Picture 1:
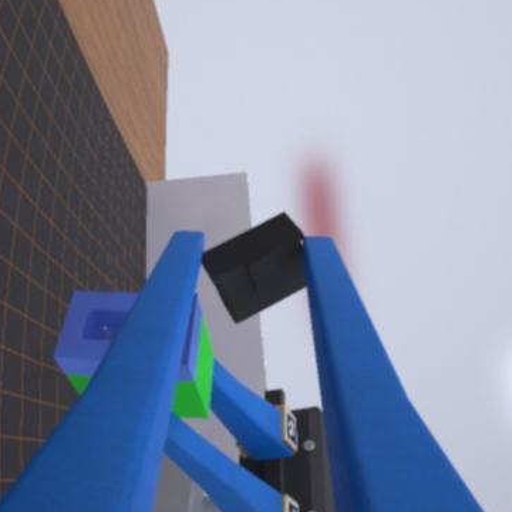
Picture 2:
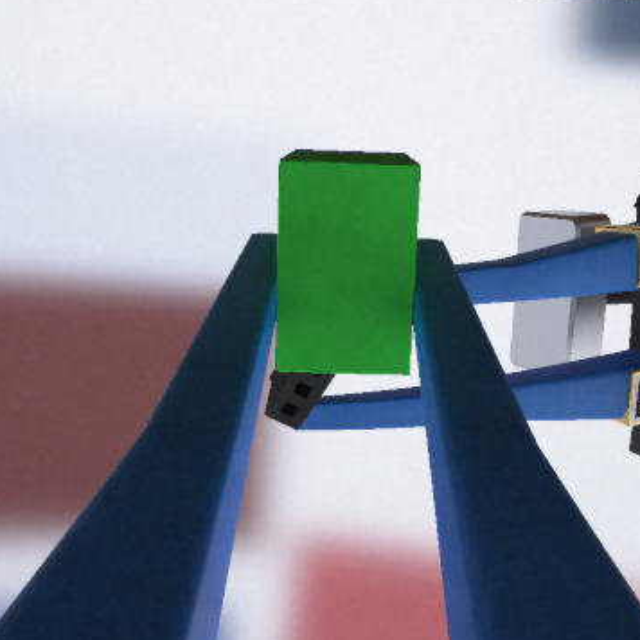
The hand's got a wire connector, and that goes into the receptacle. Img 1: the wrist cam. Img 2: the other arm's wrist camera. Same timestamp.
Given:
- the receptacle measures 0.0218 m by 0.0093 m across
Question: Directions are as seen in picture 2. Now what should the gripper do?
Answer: Tilt the wire connector's rear end 8 degrees away from the viewer, pivoting on its leading end. Turn it 27 degrees clockwise, as seen from its rear end. Shift the wire connector 5 mm to the right and 35 mm toward the viewer. Then slide it straight in.
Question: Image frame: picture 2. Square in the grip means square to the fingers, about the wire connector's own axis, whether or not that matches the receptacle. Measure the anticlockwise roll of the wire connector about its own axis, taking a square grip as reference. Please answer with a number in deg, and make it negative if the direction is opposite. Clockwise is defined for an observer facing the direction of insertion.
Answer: +27
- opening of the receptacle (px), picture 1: x=125, y=325
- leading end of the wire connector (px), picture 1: x=267, y=293
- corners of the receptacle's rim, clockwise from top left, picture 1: x=89, y=309, x=171, y=311, x=166, y=342, x=81, y=338
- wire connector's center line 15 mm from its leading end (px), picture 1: x=252, y=253
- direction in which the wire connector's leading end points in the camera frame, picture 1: [0.21, 0.82, 0.54]
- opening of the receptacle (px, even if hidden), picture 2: x=347, y=235
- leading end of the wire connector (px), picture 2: x=302, y=390
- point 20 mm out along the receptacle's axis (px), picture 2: x=348, y=219
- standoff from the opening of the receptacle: 2 mm
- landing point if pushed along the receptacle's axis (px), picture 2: x=301, y=394
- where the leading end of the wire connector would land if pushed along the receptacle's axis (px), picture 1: x=267, y=298
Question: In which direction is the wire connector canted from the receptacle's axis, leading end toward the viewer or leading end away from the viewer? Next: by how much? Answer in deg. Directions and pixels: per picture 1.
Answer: toward, 3 degrees
